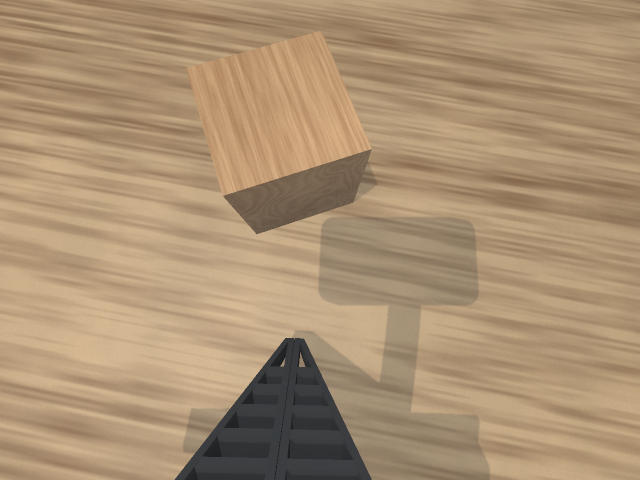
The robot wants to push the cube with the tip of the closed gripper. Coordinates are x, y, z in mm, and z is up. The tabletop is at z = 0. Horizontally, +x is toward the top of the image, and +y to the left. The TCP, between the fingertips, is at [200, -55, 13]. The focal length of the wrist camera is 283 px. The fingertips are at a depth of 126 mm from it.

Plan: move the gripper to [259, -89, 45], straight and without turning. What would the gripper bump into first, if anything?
Nothing
